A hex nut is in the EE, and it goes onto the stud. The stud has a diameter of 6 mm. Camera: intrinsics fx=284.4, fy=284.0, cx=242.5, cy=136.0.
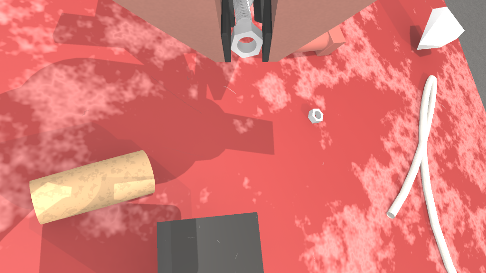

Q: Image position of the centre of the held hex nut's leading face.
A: [246, 35]

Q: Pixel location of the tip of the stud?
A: [244, 25]

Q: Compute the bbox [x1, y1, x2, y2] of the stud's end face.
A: [236, 18, 252, 32]

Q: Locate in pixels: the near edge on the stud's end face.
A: [243, 18]

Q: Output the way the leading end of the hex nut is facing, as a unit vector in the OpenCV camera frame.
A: [-0.04, -0.83, 0.56]

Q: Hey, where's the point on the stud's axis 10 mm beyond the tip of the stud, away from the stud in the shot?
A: [246, 43]

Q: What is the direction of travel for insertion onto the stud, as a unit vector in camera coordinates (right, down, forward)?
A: [-0.08, -0.83, 0.56]

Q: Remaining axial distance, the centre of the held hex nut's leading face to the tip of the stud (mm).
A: 8 mm

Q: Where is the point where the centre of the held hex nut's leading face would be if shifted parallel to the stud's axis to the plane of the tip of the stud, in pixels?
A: [244, 20]

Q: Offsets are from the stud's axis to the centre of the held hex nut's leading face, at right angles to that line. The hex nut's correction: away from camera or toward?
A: Away from the camera.

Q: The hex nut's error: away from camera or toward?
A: Toward the camera.

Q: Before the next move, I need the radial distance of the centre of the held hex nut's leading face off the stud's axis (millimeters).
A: 2
